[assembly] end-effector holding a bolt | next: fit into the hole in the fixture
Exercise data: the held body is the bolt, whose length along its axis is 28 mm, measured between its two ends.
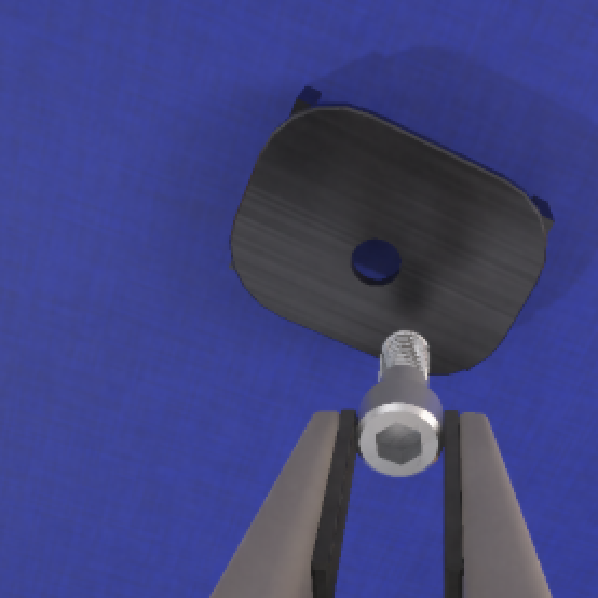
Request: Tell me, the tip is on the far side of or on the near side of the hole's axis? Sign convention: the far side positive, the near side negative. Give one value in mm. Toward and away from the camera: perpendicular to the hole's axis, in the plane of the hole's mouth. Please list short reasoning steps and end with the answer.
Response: Tip at (405,350), hole at (375,263)
Gap along the axis ≈ 11.0 mm
Pushed straight in, it lands at (408,322)
Its miss has a component of 54.3 px to the far side
Scale that way ≈ 5.23 px/mm
Offset = 54.3 / 5.23 = 10.4 mm
Answer: 10.4

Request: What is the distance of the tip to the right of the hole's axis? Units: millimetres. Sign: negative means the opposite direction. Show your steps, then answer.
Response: Tip at (405,350), hole at (375,263)
Gap along the axis ≈ 11.0 mm
Pushed straight in, it lands at (408,322)
Its miss has a component of 39.4 px right
Scale that way ≈ 5.72 px/mm
Offset = 39.4 / 5.72 = 6.9 mm
Answer: 6.9
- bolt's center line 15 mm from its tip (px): (402,396)
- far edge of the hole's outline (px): (373,286)
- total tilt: 0°
